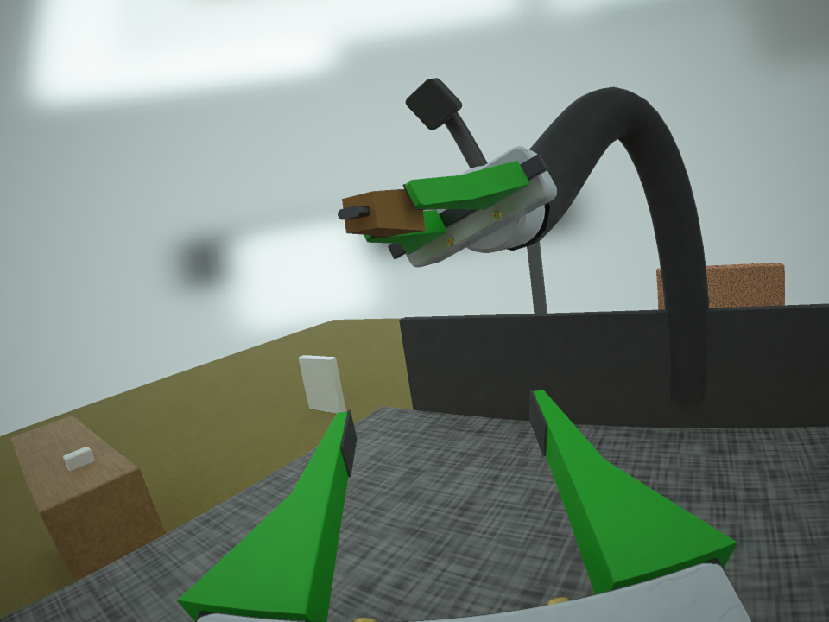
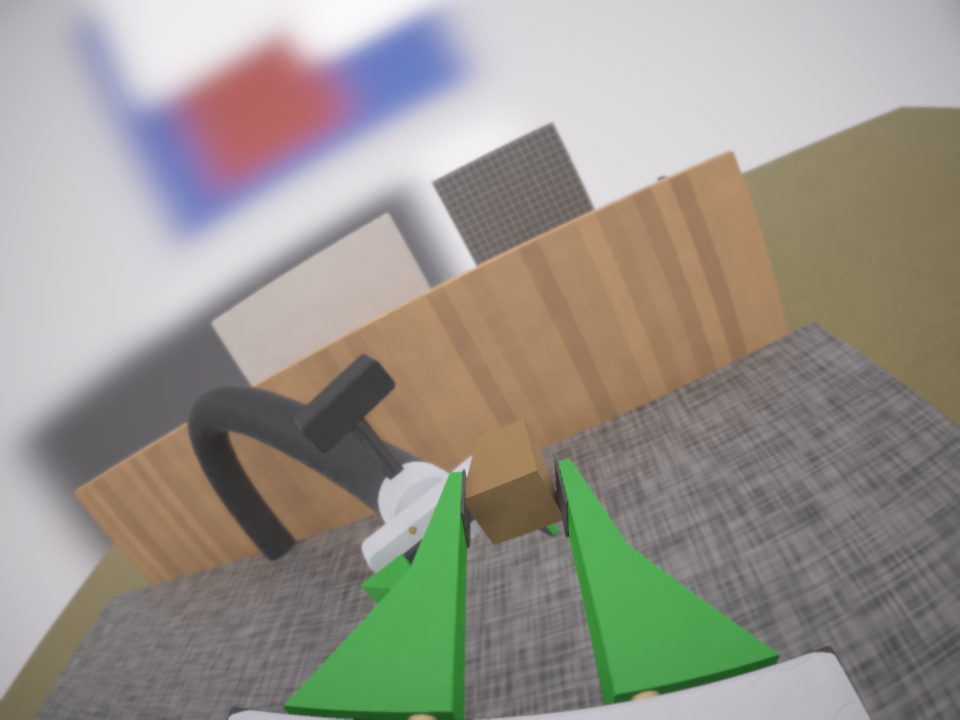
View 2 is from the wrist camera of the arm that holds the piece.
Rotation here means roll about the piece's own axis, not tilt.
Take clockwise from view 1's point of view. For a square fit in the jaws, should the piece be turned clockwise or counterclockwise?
counterclockwise
